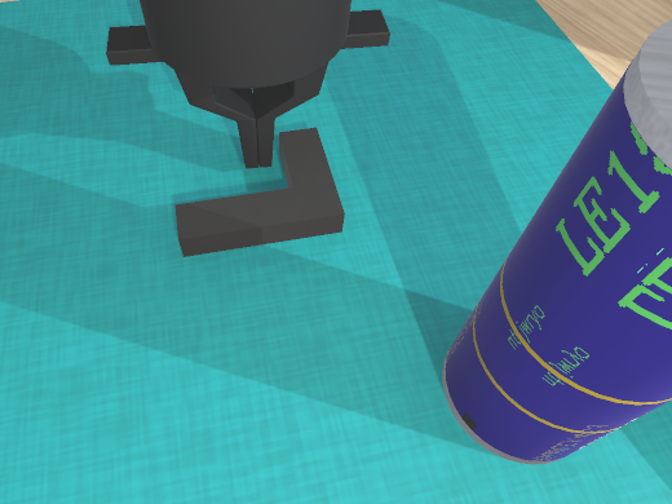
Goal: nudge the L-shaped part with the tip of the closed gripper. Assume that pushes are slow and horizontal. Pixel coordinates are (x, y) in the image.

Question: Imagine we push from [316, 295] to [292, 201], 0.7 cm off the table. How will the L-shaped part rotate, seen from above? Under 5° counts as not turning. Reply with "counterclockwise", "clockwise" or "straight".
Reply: counterclockwise
